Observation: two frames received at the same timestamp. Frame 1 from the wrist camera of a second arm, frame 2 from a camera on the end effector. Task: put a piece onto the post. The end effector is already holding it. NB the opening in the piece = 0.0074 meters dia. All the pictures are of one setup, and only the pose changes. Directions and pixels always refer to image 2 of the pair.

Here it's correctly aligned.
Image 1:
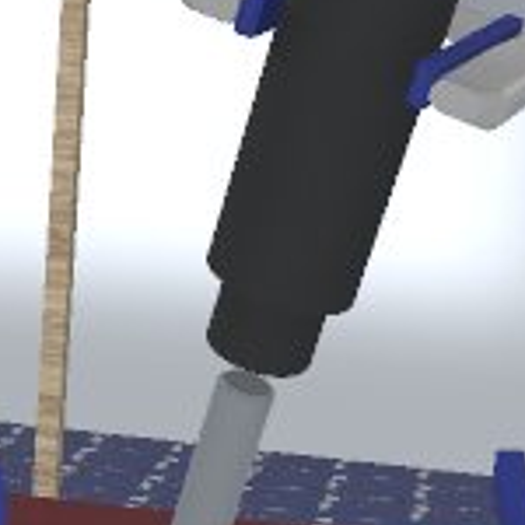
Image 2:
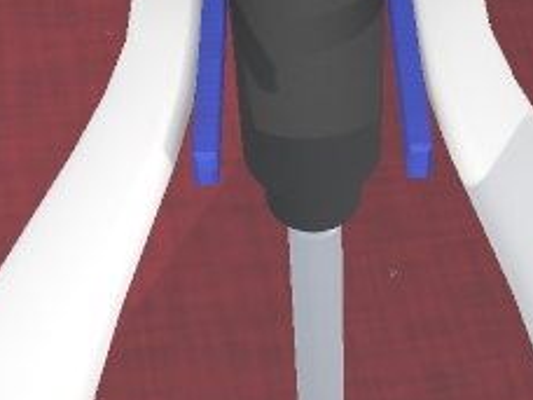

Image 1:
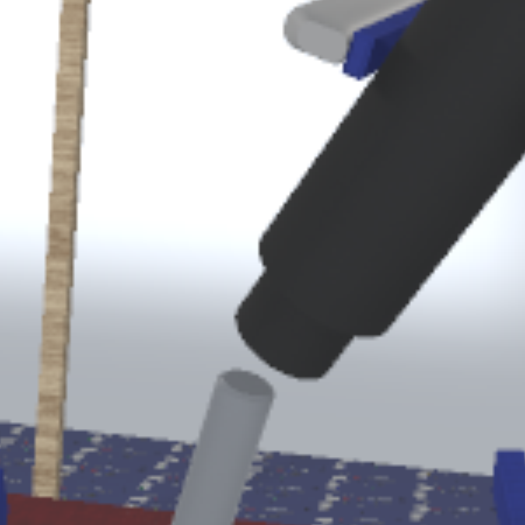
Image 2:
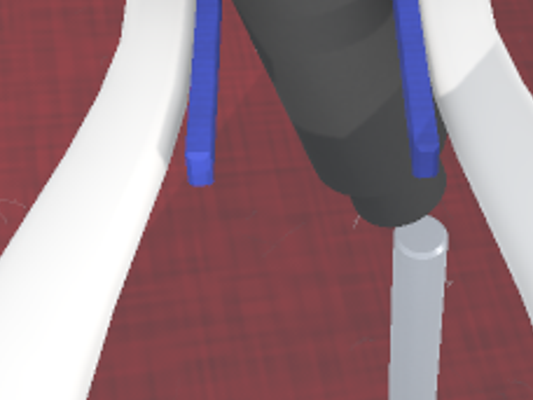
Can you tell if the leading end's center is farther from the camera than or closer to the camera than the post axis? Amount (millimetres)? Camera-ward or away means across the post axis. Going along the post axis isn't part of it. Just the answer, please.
1.2 mm farther
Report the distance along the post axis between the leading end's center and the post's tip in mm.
7.1 mm

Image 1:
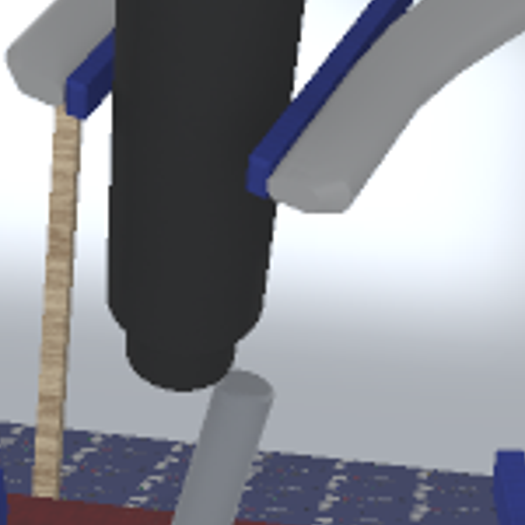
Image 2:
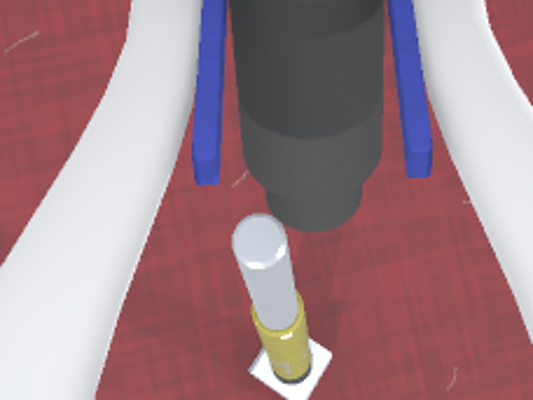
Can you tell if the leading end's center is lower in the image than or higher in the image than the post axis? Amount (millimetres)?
5.1 mm higher
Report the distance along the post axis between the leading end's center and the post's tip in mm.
2.5 mm

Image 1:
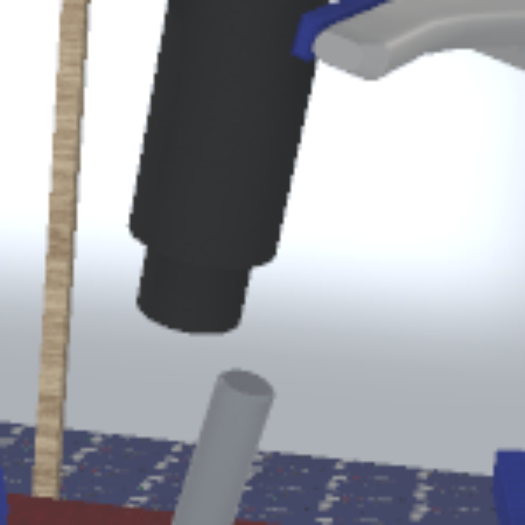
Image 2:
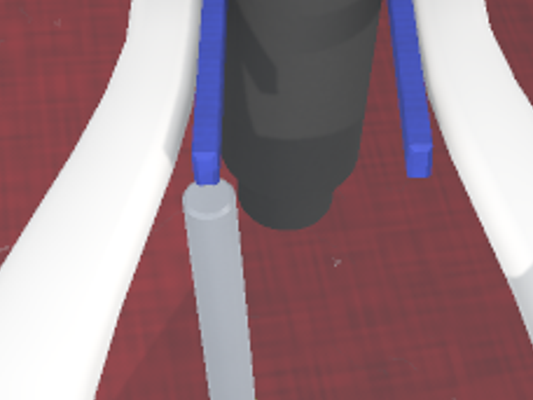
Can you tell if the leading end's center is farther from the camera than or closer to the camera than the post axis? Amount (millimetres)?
3.6 mm closer
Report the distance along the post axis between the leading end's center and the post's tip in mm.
3.5 mm
